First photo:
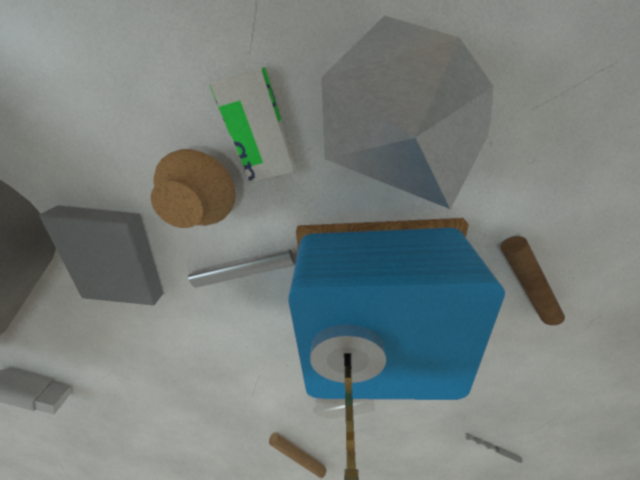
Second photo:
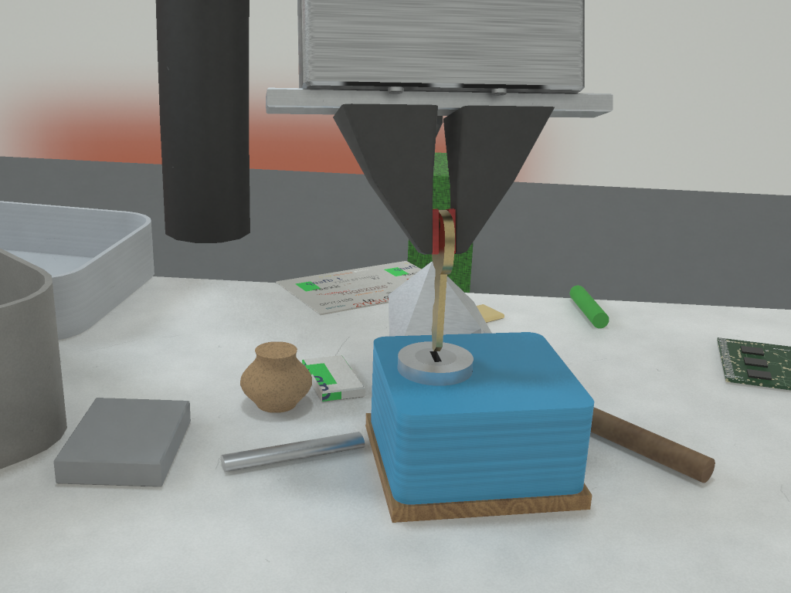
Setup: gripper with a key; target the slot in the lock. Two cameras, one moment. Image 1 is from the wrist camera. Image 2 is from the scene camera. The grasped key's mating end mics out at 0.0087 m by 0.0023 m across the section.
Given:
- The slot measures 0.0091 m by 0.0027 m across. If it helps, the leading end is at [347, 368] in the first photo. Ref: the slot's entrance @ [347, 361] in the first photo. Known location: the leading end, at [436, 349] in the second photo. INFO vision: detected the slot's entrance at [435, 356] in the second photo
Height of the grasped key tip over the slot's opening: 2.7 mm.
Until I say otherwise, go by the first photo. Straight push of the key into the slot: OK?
Yes. It's lined up and straight, so guide it straight in.
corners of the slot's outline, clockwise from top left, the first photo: [343, 353], [351, 352], [351, 368], [344, 368]
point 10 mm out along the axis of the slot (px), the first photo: [348, 389]
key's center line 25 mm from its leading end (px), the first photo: [350, 454]
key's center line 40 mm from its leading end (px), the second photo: [442, 240]
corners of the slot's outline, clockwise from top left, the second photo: [429, 351], [436, 351], [442, 361], [434, 362]
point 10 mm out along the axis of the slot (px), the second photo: [437, 330]
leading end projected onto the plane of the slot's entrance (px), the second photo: [435, 356]
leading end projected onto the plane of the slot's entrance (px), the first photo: [347, 361]
